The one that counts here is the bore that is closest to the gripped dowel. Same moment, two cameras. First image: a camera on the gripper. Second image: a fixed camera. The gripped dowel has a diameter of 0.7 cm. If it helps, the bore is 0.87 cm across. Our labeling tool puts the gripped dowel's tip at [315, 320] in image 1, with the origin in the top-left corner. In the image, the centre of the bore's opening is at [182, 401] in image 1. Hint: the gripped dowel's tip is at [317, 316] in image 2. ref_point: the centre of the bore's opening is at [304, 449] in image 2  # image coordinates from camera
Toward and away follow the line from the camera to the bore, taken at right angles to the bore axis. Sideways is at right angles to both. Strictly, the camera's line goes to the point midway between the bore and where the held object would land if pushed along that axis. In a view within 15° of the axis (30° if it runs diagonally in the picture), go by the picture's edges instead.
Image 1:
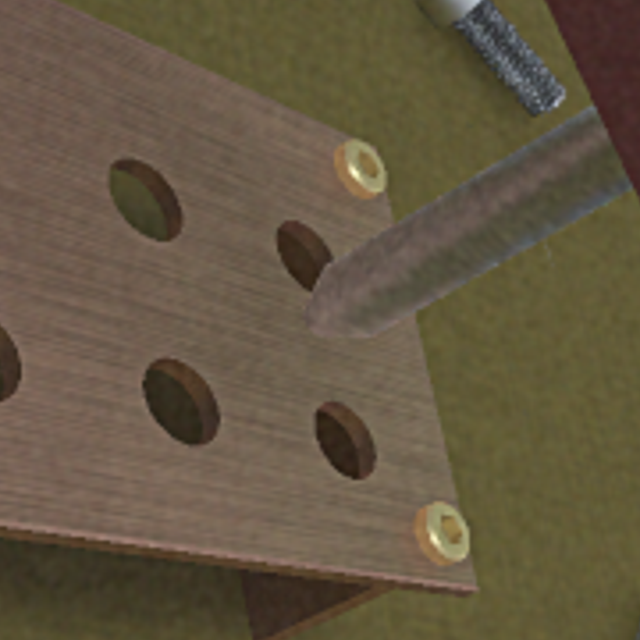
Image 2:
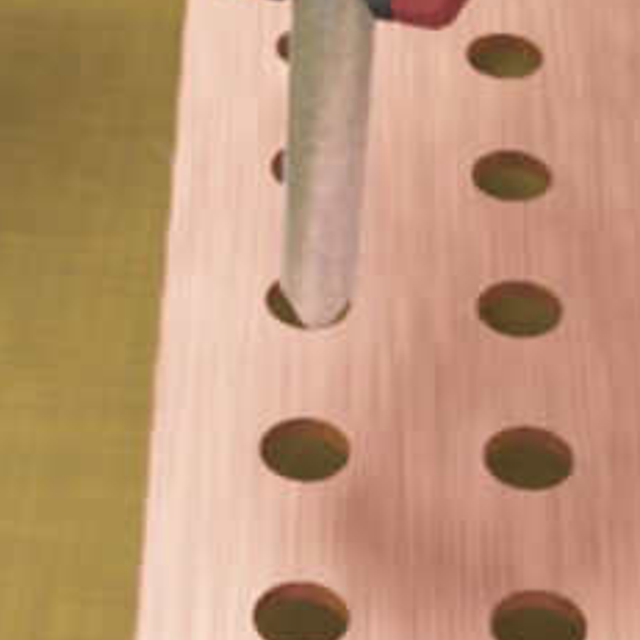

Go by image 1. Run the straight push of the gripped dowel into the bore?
Yes. It's lined up and straight, so slide it straight in.
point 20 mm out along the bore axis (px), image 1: [343, 308]
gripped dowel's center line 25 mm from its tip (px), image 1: [542, 188]
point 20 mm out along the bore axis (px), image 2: [313, 287]
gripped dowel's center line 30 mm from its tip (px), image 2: [332, 41]
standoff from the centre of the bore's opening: 16.7 mm
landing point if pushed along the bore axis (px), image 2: [309, 450]
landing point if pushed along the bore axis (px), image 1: [182, 397]
